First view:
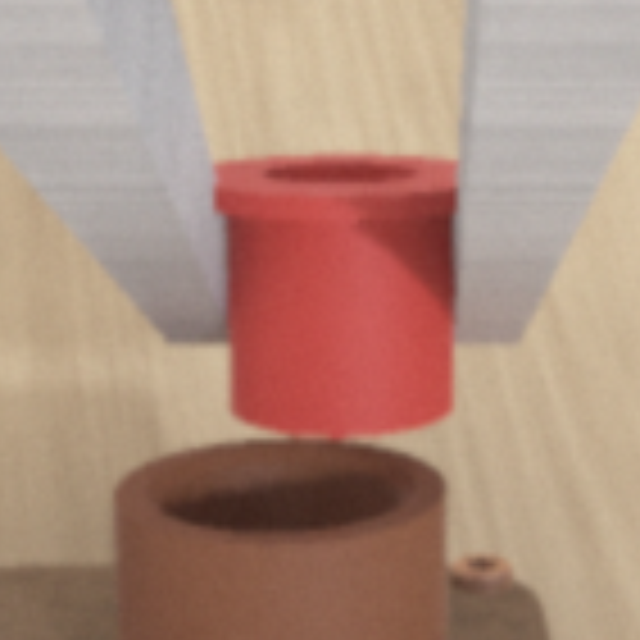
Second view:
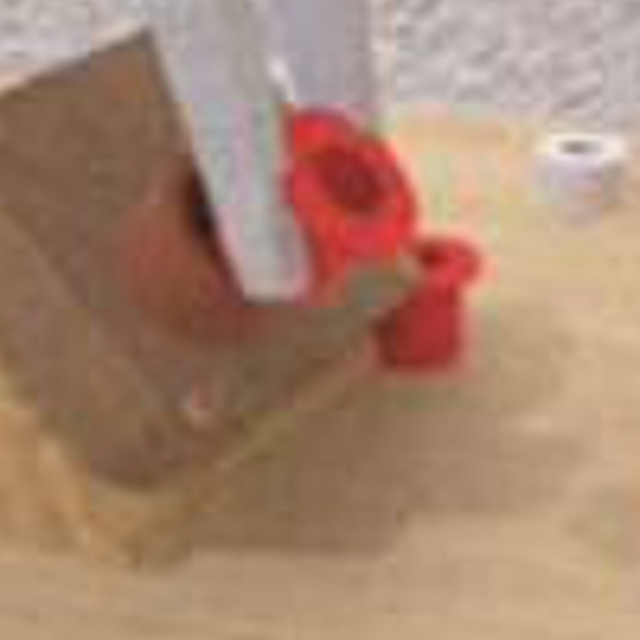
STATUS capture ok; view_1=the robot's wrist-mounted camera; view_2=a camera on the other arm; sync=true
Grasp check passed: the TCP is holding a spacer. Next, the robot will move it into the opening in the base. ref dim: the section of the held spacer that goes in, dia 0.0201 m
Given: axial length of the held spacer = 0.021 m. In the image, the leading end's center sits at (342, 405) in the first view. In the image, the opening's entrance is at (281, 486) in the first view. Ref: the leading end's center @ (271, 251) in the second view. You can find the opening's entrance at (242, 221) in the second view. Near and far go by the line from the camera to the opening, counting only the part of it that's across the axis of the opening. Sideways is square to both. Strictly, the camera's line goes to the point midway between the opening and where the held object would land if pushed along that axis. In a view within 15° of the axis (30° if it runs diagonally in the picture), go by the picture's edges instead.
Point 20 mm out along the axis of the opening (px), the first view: (277, 255)
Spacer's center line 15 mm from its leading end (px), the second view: (325, 199)
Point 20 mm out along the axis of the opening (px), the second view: (312, 152)
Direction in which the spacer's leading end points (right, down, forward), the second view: [-0.58, 0.44, 0.68]
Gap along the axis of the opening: 5.0 mm
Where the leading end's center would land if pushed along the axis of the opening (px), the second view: (253, 268)
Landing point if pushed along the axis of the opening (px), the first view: (343, 458)
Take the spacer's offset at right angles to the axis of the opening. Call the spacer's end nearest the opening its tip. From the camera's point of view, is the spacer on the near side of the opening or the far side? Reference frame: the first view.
The far side.
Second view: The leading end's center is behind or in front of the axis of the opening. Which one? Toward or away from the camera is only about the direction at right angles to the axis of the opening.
In front
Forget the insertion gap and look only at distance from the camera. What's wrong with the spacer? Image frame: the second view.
Too close to the camera.
